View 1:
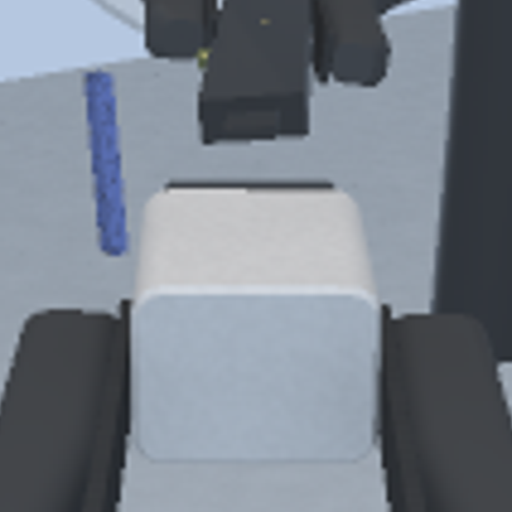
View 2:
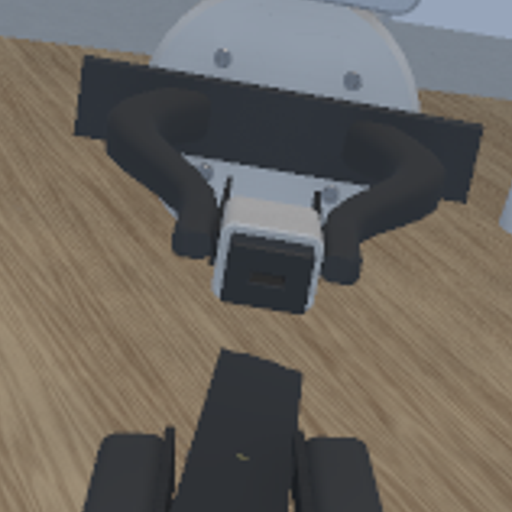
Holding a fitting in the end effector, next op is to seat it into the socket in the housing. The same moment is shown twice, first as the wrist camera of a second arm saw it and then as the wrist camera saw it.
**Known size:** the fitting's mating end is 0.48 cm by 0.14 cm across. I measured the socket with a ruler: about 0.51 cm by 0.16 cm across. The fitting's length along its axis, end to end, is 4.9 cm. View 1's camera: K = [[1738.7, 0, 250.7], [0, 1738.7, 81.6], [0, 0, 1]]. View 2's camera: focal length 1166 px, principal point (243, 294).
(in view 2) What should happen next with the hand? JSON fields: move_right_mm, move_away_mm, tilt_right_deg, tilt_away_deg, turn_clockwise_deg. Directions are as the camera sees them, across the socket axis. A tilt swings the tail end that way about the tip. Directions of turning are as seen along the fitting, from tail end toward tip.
{"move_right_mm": 0.8, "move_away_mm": -1.6, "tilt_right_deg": 4, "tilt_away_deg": 1, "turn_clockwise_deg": -7}
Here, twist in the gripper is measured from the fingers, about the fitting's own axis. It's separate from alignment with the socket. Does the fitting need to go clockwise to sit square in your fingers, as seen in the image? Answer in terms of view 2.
No
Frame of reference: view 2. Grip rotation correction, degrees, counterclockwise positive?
+15°
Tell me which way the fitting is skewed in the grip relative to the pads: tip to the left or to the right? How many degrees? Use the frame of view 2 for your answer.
Right, 5°
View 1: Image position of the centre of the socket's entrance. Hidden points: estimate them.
(249, 238)
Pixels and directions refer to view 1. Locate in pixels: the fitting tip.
(250, 134)
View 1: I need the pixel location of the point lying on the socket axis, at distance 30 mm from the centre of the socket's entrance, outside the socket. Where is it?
(244, 117)
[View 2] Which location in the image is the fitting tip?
(259, 362)
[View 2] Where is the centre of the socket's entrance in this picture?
(267, 279)
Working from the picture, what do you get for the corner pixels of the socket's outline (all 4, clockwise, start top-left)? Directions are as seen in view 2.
(251, 271), (285, 277), (283, 287), (249, 281)
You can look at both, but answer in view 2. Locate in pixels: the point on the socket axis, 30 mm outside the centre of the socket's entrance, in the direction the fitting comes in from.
(266, 351)
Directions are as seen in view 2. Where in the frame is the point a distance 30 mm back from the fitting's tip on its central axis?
(238, 467)
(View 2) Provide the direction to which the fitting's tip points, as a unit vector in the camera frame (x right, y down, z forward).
[0.09, -0.30, 0.95]
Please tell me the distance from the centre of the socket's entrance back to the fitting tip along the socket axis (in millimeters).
29.9 mm
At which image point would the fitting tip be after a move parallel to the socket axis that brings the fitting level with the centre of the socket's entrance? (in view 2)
(261, 289)
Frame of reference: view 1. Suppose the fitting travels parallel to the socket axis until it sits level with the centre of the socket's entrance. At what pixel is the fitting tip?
(256, 258)
